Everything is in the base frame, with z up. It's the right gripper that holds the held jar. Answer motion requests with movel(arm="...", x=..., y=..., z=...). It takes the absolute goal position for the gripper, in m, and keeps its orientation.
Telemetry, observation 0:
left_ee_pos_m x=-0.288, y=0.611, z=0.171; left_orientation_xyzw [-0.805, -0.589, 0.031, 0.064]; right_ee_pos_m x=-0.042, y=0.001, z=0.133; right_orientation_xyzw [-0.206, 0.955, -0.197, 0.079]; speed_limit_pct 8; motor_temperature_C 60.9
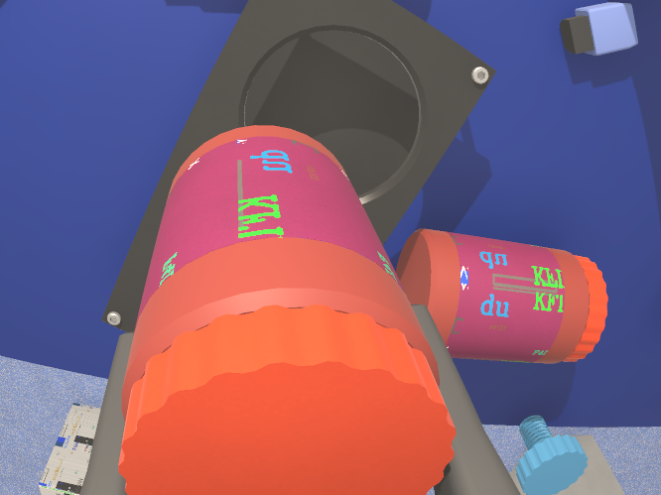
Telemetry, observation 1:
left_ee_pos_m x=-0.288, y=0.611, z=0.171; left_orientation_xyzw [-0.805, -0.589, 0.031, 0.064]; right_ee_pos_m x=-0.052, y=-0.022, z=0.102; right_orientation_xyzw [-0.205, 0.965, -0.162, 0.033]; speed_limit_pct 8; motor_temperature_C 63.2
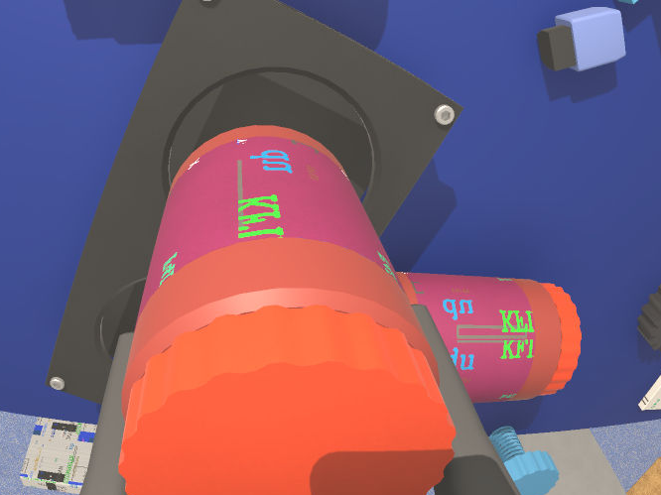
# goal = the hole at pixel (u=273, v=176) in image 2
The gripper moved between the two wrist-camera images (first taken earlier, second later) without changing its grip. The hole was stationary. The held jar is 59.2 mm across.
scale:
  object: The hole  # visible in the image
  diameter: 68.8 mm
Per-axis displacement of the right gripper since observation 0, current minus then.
x=-0.010, y=-0.023, z=-0.031
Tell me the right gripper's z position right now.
0.102 m
